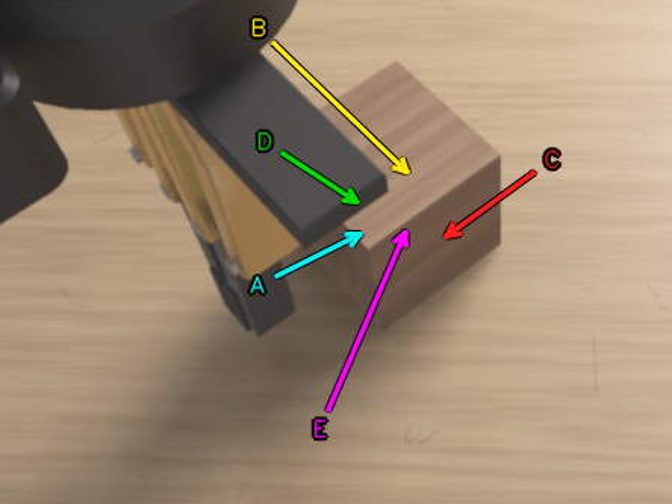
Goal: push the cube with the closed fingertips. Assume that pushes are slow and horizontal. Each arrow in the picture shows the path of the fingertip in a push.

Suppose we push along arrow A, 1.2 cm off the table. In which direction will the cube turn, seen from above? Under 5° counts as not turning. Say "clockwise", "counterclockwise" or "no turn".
no turn
